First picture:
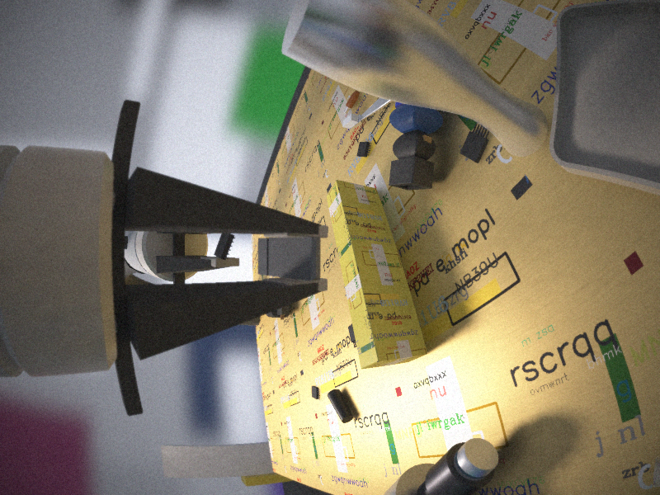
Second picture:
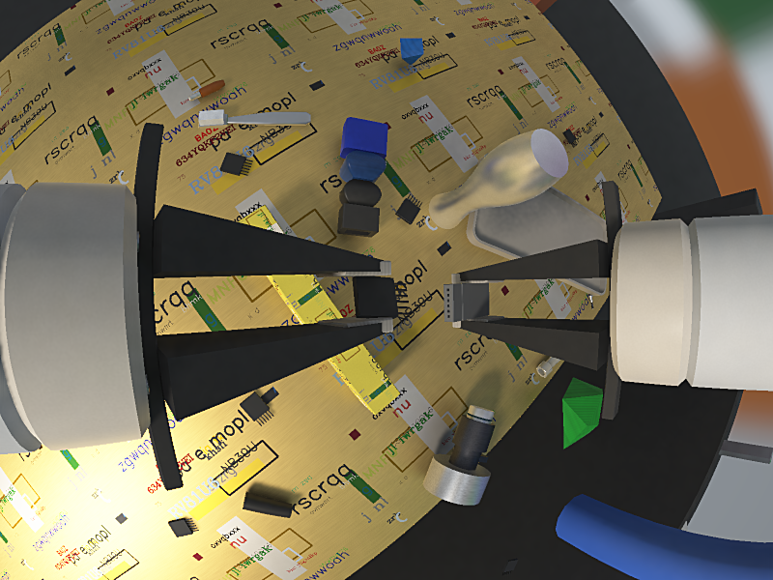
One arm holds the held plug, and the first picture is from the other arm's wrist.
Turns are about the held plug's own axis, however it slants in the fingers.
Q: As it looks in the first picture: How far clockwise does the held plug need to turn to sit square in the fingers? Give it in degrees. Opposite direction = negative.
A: -19
